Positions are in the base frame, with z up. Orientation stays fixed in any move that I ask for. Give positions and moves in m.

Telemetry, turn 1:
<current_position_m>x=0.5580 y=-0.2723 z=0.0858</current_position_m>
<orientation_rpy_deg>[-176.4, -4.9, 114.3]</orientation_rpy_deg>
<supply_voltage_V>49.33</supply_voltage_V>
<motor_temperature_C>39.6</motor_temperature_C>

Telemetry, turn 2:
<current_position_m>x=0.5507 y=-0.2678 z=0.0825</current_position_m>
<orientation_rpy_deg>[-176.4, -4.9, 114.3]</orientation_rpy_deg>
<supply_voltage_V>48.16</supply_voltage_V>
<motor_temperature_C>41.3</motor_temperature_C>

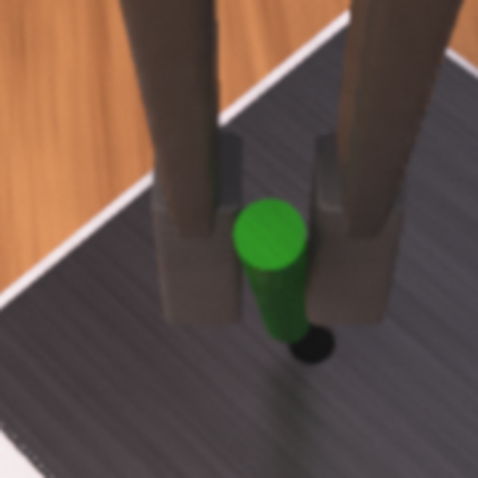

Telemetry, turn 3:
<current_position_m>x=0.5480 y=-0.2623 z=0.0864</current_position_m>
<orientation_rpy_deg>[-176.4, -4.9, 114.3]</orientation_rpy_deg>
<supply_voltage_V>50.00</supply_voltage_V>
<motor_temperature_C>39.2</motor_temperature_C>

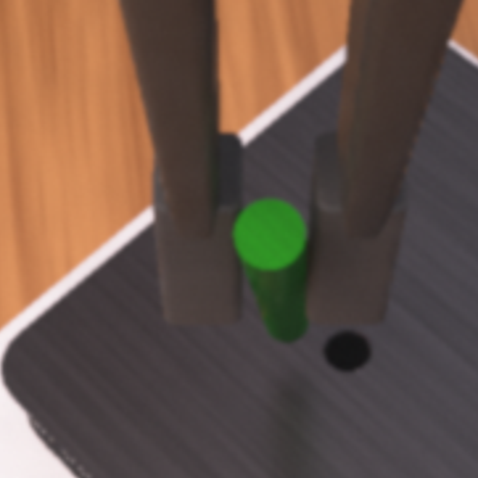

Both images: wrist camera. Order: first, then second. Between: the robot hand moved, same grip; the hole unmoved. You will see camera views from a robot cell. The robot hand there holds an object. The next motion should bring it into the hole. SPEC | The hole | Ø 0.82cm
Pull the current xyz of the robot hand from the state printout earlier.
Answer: x=0.5480 y=-0.2623 z=0.0864

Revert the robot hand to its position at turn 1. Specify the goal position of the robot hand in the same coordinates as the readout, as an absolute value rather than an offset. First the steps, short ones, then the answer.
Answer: Now at x=0.5480 y=-0.2623 z=0.0864
Move by x=0.0100 y=-0.0100 z=-0.0006
x: 0.5480 + 0.0100 = 0.5580
y: -0.2623 - 0.0100 = -0.2723
z: 0.0864 - 0.0006 = 0.0858
=> x=0.5580 y=-0.2723 z=0.0858
